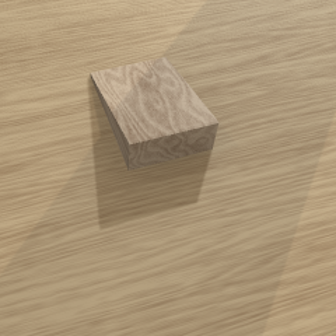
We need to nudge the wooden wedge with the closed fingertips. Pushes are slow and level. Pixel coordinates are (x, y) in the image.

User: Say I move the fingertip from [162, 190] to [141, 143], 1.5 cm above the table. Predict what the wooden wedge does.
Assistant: It slides, and turns clockwise by about 10° (seen from above).

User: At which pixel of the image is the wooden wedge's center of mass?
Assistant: [155, 114]

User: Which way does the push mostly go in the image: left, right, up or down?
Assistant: up
